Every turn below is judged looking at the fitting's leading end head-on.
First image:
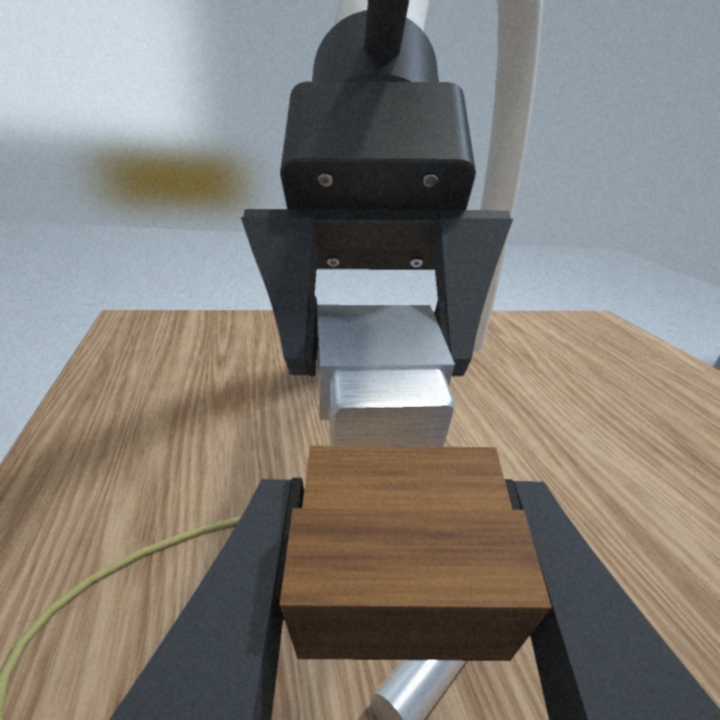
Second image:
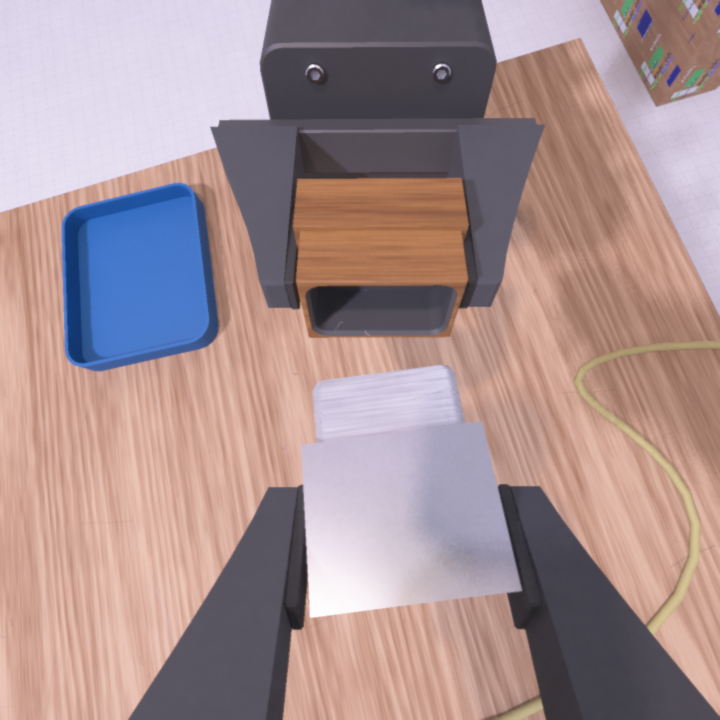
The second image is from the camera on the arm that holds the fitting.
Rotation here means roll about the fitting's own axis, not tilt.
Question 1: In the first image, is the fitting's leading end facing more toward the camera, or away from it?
Toward

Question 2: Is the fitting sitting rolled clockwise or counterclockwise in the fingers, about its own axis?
Clockwise
